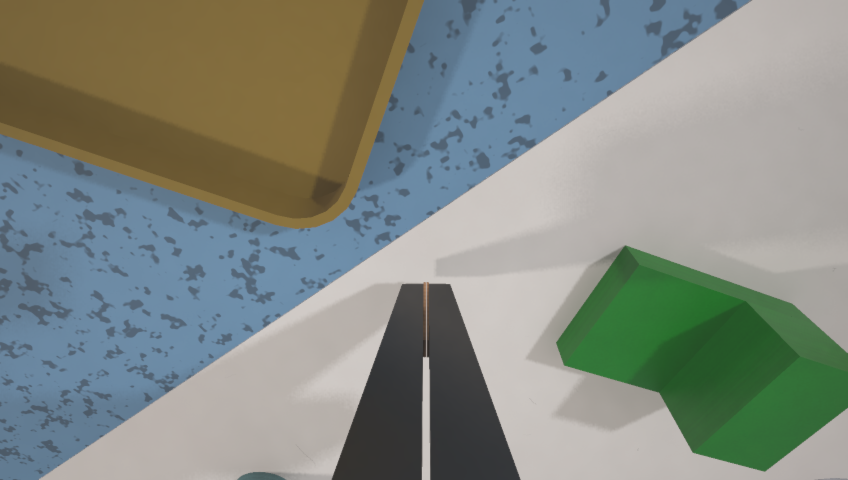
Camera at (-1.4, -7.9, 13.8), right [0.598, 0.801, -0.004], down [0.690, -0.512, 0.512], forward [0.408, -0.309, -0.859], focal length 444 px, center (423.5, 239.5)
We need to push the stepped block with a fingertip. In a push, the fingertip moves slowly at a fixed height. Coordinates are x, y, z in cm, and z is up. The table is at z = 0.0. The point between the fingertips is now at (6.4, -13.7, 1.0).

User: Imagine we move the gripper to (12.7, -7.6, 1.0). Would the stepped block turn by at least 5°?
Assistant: Yes.

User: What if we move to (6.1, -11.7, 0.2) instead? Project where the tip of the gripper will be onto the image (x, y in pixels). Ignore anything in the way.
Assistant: (467, 244)

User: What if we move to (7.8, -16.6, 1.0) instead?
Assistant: (387, 348)

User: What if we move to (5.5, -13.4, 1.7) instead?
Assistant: (418, 281)
